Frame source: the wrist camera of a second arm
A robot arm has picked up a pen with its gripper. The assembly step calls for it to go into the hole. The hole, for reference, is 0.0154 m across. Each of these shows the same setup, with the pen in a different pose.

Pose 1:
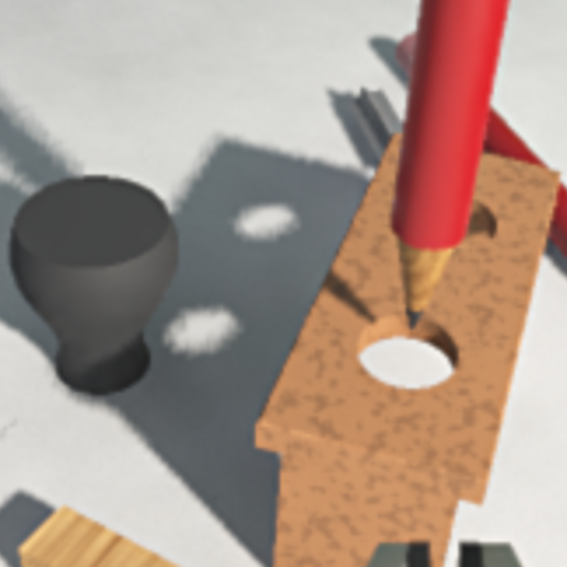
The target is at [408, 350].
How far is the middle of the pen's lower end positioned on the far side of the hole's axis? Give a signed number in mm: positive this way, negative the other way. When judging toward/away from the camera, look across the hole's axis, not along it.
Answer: 0.0

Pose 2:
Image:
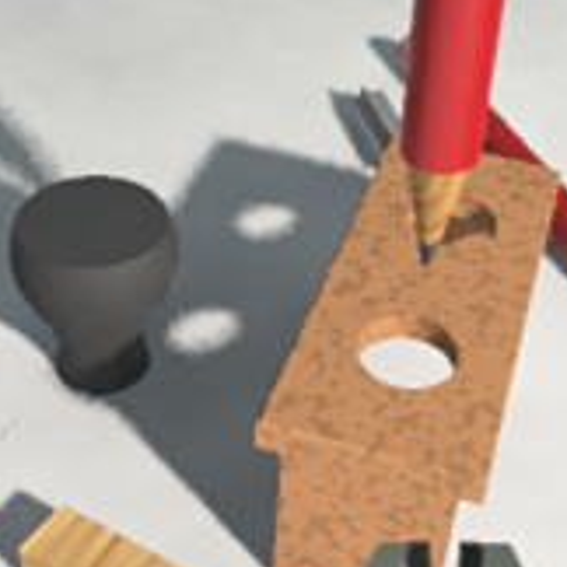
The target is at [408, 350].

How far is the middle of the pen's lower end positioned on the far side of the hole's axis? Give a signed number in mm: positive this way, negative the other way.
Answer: -2.6

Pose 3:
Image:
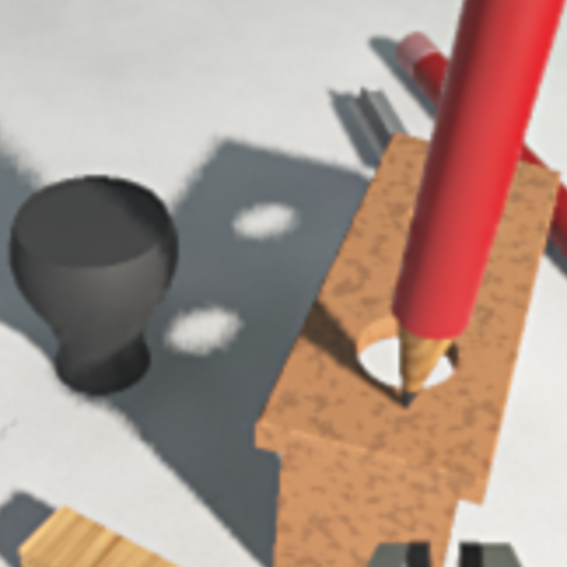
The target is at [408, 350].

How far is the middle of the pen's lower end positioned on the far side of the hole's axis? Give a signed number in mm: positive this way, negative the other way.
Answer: -11.4

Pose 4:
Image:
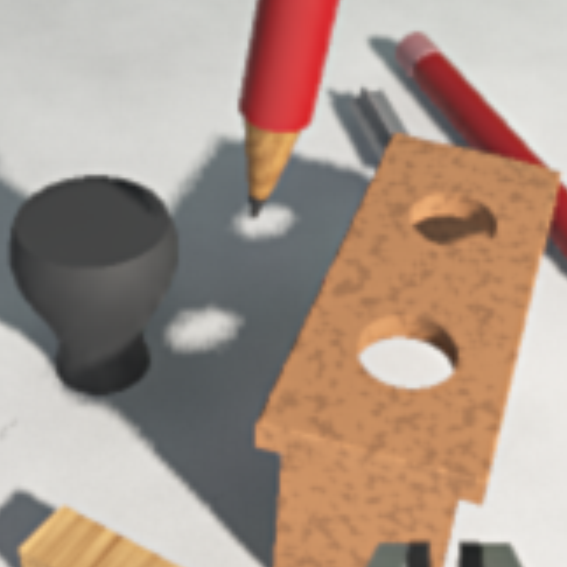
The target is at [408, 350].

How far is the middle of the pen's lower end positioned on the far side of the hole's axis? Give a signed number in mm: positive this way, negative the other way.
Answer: 12.6

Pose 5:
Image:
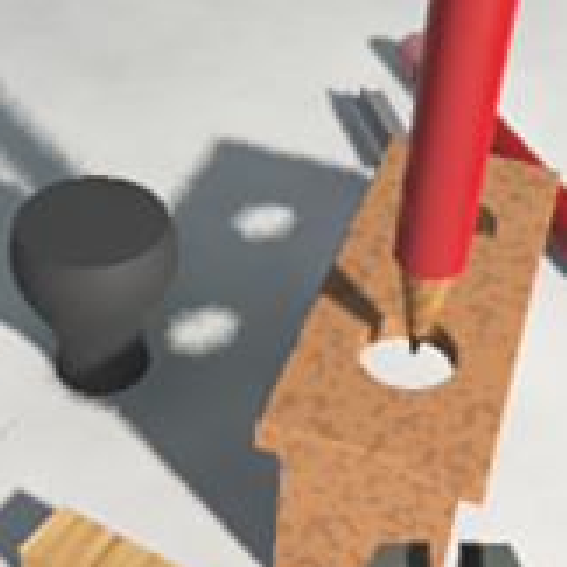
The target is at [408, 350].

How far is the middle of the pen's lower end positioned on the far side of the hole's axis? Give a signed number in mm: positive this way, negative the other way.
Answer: -0.4

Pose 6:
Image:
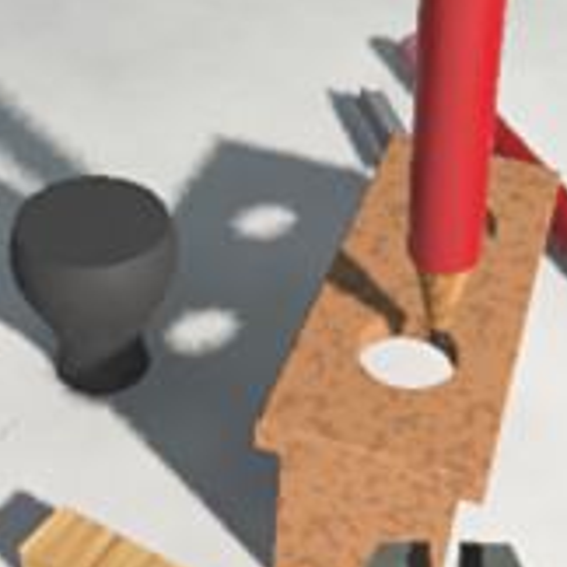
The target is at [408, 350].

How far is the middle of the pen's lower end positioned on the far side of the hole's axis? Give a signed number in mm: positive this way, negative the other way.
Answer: 1.8

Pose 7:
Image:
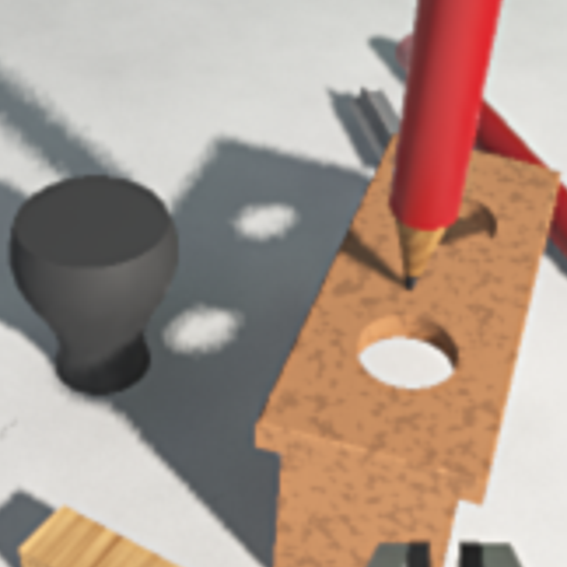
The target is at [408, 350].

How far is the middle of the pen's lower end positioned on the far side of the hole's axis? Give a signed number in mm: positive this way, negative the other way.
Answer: 13.7

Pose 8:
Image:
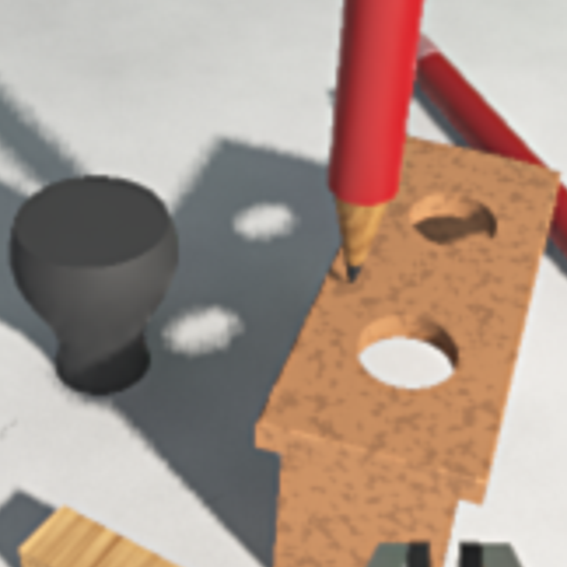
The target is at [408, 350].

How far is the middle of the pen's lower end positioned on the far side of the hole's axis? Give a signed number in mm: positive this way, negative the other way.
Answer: 12.0
